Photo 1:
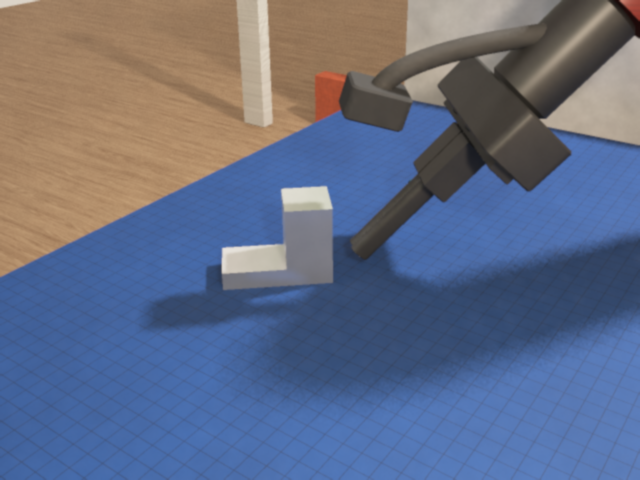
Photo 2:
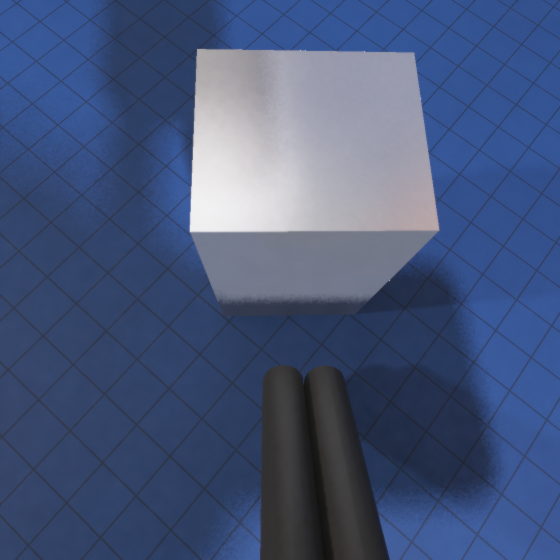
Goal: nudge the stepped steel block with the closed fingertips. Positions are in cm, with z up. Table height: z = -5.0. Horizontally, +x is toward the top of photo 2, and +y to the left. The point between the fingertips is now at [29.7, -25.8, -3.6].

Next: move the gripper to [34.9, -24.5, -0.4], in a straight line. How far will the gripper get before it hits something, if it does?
About 1.9 cm
